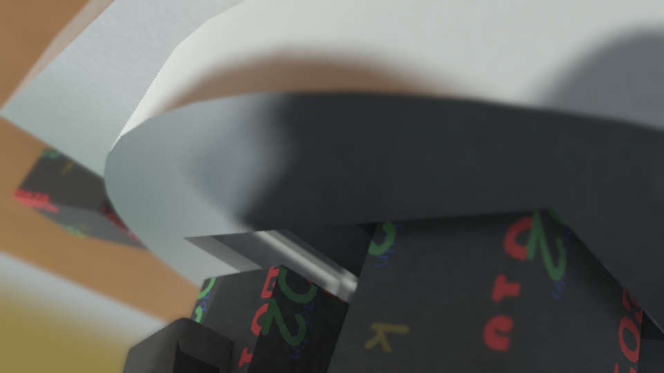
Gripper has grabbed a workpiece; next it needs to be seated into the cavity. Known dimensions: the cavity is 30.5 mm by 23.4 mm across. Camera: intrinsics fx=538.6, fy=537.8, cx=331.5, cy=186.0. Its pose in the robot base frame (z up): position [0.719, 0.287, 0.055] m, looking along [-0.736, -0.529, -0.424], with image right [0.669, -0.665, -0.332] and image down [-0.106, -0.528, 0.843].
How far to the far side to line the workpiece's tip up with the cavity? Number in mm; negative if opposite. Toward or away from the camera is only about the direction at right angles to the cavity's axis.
0.2
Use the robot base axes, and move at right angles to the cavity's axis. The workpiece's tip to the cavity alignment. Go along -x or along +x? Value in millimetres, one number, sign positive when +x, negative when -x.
-0.2
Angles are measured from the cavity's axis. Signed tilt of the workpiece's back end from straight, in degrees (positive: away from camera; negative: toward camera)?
-4.3°
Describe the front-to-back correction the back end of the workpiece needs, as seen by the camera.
Leaning away from the camera
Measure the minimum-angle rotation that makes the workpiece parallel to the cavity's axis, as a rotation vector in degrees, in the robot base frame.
[-1, -6, 0]
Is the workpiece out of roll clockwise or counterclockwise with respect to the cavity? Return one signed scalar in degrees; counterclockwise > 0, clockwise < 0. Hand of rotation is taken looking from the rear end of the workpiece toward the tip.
1.3
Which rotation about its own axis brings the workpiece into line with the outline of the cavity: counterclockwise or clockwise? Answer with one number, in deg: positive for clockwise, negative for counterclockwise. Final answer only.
1.3
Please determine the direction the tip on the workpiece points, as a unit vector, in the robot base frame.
[-0.11, 0.02, -0.99]
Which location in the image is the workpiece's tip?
(305, 305)
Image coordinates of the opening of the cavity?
(311, 286)
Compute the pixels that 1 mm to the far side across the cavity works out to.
1.6
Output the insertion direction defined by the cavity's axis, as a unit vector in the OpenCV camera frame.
[0.33, -0.84, 0.42]
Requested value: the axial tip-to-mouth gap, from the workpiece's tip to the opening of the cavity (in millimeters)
3.0 mm
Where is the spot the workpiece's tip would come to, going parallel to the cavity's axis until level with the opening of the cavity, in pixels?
(312, 286)
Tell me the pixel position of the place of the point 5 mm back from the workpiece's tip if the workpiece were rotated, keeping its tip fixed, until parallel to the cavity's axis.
(294, 336)
